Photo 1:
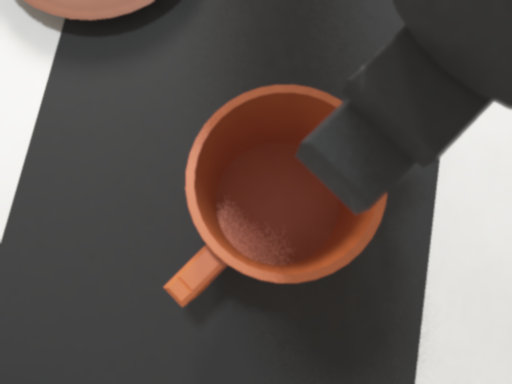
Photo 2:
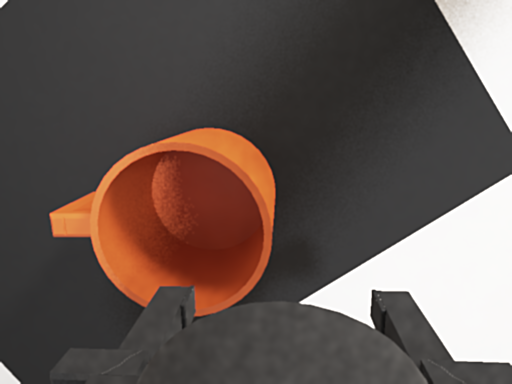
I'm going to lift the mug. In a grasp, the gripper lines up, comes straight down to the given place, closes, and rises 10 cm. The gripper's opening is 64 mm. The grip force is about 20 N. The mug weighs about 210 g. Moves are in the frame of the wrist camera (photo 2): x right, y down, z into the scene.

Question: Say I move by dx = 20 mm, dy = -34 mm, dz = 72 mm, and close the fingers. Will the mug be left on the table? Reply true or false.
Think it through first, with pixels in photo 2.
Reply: Open fingertips: [250, 202] and [366, 202]
Their height above the table: 35 mm
Way in: clear.
The fingers overlap it by 45 mm from their tips.
Width at the pads: 3 mm
Once gripped, the pads press on it head-on.
Weight: about 210 g
Center of mass: [191, 206], 46 mm horizontally from the middle of where it's gripped
The pads can hold that.
Answer: false
